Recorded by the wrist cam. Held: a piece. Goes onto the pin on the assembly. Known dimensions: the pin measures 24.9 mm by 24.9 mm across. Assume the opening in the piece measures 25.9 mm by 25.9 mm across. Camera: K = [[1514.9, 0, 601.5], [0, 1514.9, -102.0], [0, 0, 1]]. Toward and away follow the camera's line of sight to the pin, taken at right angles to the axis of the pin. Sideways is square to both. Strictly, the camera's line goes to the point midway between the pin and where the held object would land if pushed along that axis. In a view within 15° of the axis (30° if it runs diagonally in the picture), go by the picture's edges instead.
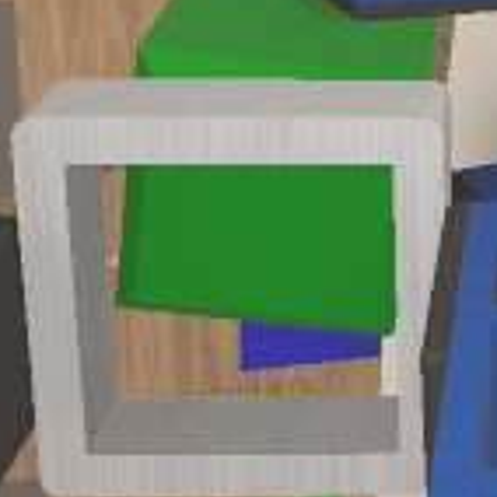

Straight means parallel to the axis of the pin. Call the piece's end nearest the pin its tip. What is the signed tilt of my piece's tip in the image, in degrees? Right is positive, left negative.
2°
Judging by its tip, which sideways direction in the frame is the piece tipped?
Right
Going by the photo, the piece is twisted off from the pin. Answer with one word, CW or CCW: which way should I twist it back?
CW
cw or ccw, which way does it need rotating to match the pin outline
cw
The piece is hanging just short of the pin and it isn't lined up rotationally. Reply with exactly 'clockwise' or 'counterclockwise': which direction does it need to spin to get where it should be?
clockwise
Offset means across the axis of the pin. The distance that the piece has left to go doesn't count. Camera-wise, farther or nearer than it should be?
Farther
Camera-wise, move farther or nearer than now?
Nearer
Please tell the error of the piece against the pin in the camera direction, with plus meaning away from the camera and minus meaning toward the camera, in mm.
+5.0 mm
